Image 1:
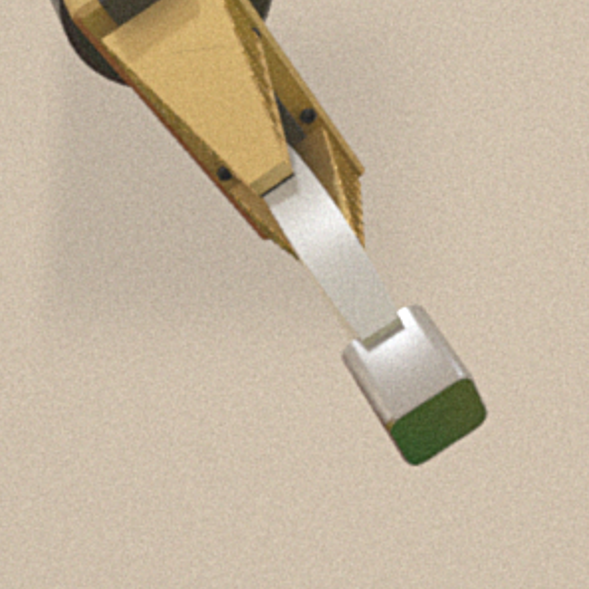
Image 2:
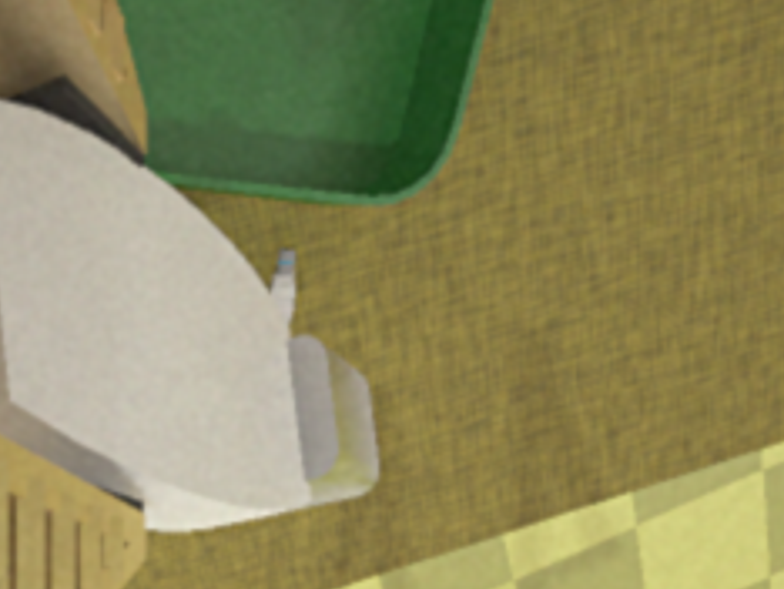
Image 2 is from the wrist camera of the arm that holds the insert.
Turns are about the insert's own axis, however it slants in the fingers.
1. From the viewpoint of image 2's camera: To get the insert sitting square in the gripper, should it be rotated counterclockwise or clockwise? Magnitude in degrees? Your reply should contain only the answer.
clockwise, 6.7°
